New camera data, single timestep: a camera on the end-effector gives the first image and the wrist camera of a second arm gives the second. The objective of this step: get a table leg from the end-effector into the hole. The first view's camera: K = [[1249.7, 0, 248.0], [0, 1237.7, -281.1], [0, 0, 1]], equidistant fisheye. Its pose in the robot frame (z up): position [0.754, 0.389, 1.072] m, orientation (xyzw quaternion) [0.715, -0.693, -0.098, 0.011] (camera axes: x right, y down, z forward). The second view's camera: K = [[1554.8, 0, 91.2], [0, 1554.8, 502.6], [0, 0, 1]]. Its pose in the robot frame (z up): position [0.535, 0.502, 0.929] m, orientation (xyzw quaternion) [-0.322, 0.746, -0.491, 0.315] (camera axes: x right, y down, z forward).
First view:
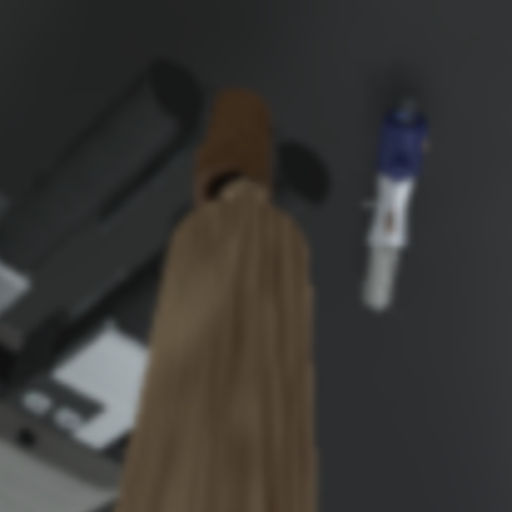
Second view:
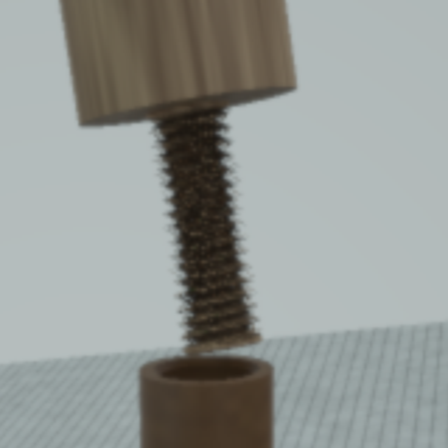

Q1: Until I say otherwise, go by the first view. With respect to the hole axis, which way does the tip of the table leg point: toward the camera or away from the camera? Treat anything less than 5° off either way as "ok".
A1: away
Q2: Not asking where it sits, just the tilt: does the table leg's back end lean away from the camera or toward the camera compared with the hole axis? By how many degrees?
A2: 11° toward
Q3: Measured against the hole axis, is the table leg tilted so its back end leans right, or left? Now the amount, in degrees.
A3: 1° left
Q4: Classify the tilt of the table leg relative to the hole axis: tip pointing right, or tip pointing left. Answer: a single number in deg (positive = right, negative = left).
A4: 1
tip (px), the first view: (243, 200)
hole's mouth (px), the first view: (231, 194)
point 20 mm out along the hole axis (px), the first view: (226, 266)
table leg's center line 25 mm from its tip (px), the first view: (238, 266)
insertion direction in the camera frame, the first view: [0.02, -0.21, 0.98]
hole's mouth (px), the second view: (205, 368)
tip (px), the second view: (222, 347)
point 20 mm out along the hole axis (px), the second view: (202, 152)
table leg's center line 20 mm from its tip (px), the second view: (191, 133)
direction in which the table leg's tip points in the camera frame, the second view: [0.16, 0.97, 0.16]
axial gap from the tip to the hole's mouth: 1.7 mm
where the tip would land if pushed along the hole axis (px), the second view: (223, 365)
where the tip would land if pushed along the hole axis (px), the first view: (244, 195)
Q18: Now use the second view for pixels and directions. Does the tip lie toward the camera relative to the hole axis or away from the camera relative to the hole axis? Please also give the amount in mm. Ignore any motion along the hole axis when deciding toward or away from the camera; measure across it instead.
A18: 1.3 mm away
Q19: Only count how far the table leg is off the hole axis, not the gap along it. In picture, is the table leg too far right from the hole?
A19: Yes
